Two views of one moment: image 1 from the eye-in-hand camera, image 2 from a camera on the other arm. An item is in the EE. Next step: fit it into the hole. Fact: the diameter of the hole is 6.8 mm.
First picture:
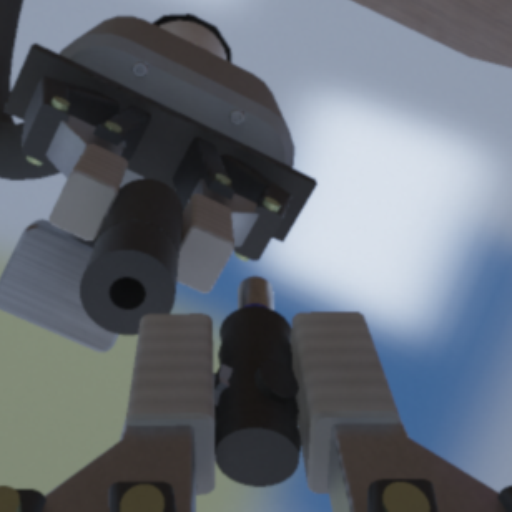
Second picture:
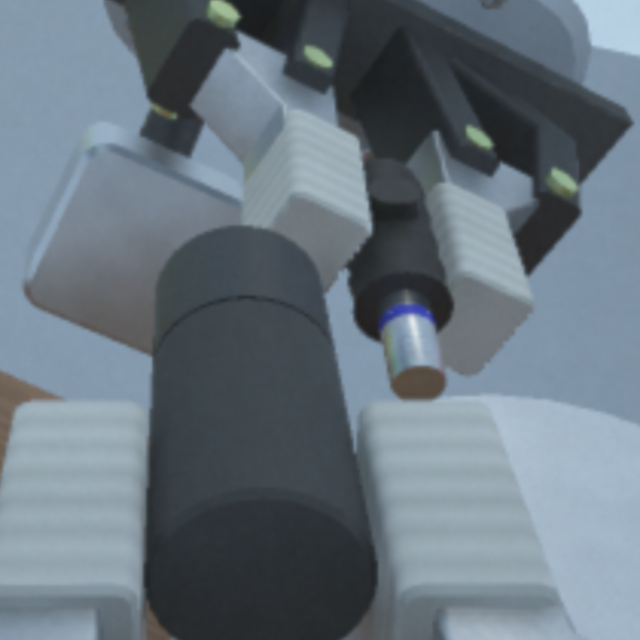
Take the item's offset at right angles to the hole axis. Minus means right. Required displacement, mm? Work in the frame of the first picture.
23.1 mm
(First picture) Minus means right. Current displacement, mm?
-23.1 mm
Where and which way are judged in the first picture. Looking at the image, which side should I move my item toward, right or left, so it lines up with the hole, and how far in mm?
Left, 23.1 mm
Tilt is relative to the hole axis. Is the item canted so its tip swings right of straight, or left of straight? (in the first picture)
Right
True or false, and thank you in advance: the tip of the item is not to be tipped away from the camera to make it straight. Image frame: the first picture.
False
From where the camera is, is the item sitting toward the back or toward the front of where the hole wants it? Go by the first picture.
front
